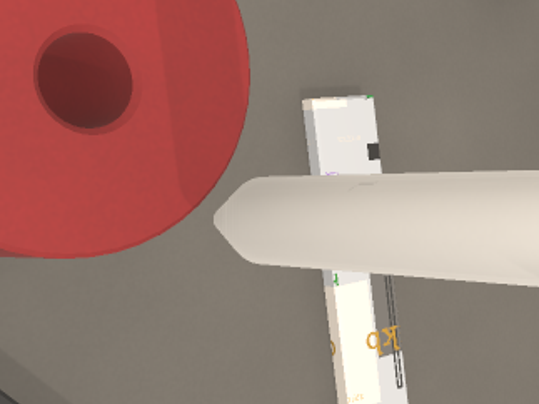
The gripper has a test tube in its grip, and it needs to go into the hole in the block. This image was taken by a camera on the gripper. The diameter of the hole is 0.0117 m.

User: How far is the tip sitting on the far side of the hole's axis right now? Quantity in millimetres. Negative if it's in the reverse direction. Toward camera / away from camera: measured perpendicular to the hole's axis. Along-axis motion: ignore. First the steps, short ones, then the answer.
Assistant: Tip at x=222, y=219, hole at x=89, y=79
Gap along the axis ≈ 0.2 mm
Pushed straight in, it lands at x=221, y=219
Its miss has a component of 109.2 px to the far side
Scale that way ≈ 7.29 px/mm
Offset = 109.2 / 7.29 = 15.0 mm
So: 15.0
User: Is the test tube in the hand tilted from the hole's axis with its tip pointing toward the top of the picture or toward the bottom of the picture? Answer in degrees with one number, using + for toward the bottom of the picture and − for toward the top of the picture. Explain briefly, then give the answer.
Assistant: Tip at x=222, y=219
50 mm back along its center line: x=489, y=226
If it were straight, that would be at x=490, y=212
The difference has a component of 14.3 px toward the bottom of the picture
At about 9.94 px/mm, that's 14.3 / 9.94 = 1.4 mm
Its tail end leans asin(1.4 / 50) = 2° that way, so its tip points toward the top of the picture
So: -2
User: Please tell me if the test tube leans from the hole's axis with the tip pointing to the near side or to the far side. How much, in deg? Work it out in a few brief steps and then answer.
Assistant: Tip at x=222, y=219
50 mm back along its center line: x=489, y=226
If it were straight, that would be at x=490, y=212
The difference has a component of 2.0 px to the near side
At about 7.06 px/mm, that's 2.0 / 7.06 = 0.3 mm
Its tail end leans asin(0.3 / 50) = 0° that way
So: 0 degrees
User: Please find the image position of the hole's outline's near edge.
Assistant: x=41, y=82
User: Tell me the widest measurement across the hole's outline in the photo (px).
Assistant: 101 px
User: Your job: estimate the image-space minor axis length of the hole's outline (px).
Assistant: 90 px
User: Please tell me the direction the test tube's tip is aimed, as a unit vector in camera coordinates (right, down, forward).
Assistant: [-0.73, -0.01, 0.68]
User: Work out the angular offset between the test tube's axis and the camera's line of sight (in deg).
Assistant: 31 degrees
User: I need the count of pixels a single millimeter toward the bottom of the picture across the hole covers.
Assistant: 8.3
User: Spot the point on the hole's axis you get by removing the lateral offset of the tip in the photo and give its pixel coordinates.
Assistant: x=90, y=79
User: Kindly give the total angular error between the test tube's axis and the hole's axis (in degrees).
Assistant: 2 degrees
